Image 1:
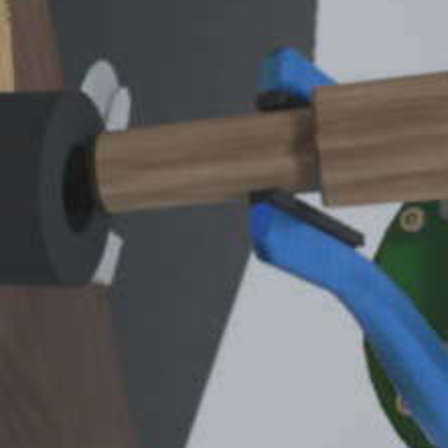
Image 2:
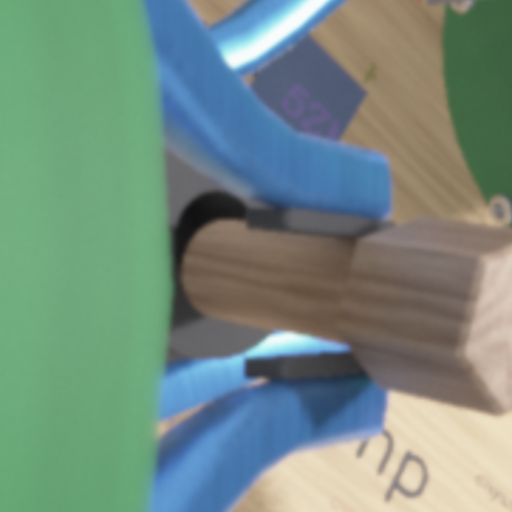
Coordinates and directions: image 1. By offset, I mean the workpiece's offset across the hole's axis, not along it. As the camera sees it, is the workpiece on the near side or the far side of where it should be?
the far side

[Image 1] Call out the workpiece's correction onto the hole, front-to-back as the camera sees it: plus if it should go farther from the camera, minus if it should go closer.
-2.1 mm

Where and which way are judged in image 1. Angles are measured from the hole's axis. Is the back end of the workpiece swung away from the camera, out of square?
Yes

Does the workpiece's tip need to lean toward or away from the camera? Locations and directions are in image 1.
It needs to lean away from the camera.

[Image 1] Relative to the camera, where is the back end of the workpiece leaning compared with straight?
Away from the camera

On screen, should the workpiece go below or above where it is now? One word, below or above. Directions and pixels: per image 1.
below

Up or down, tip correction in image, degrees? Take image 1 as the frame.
Up 5°
